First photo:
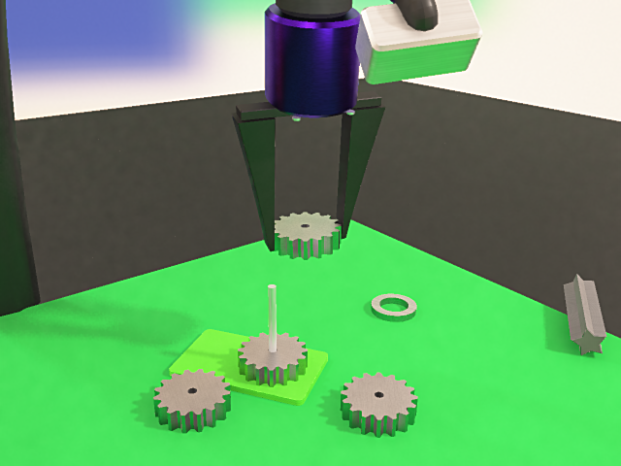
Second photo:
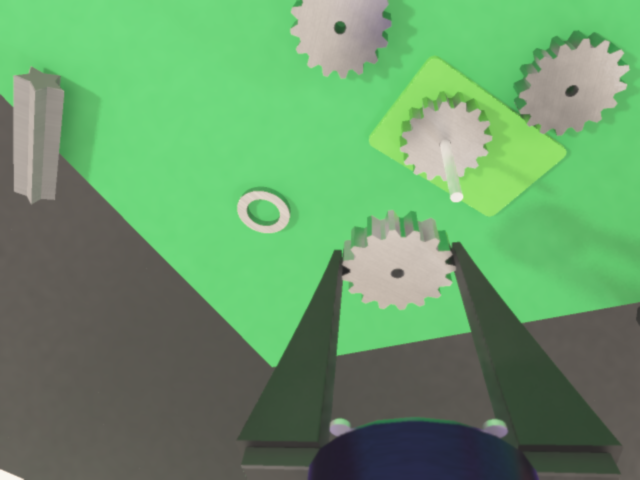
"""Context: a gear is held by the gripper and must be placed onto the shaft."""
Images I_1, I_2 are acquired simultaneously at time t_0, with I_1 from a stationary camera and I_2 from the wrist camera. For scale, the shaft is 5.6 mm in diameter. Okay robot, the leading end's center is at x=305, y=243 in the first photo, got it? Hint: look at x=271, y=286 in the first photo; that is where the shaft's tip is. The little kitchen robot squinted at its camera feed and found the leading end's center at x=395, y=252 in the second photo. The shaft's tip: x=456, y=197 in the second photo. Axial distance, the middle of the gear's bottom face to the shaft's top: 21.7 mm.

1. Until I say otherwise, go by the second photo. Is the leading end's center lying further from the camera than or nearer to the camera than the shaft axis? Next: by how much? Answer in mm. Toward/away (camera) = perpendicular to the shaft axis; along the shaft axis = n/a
Further, 11.1 mm
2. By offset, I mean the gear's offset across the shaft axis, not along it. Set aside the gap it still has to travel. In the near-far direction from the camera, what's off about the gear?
It's too far from the camera.
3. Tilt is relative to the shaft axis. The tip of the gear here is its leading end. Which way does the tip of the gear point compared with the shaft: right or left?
Left
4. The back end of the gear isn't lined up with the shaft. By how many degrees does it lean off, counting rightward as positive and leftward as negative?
+2°
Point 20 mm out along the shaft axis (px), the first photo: x=271, y=259
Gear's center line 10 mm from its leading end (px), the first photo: x=305, y=230
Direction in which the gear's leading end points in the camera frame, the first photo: [0.02, 0.91, 0.42]
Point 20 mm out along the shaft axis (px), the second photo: x=462, y=224
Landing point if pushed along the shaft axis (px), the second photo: x=394, y=223
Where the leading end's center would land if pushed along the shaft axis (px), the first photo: x=305, y=271
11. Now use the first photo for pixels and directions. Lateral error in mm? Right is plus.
23.3 mm
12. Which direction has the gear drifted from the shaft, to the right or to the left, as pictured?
It has drifted to the right.
